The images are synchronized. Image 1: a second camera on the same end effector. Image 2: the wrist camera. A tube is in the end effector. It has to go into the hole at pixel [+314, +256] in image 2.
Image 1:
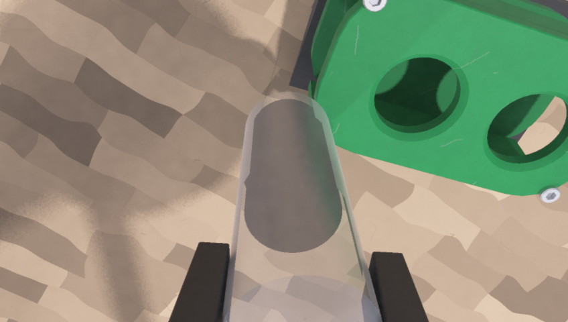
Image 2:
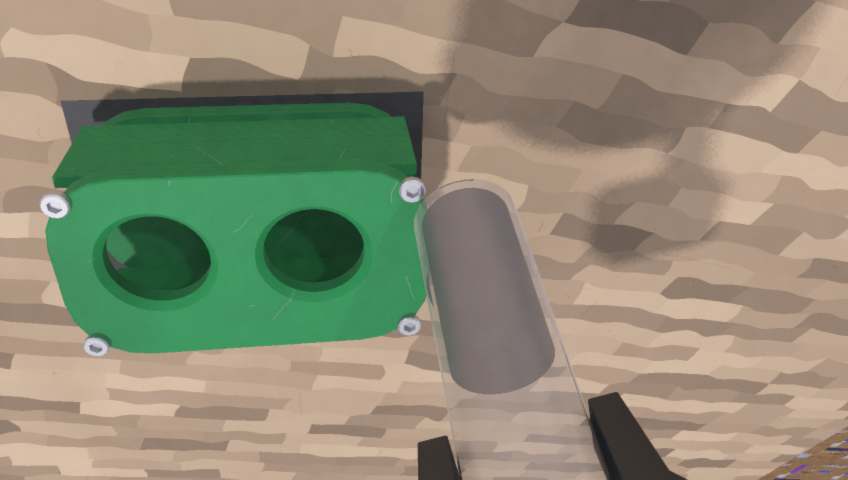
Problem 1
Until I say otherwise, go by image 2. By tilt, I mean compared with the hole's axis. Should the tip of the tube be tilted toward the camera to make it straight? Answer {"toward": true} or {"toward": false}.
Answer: {"toward": false}
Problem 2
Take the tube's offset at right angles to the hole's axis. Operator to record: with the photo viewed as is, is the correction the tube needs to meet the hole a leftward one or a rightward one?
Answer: Leftward
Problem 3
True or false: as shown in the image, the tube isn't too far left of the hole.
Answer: True
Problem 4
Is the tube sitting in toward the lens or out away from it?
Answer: in
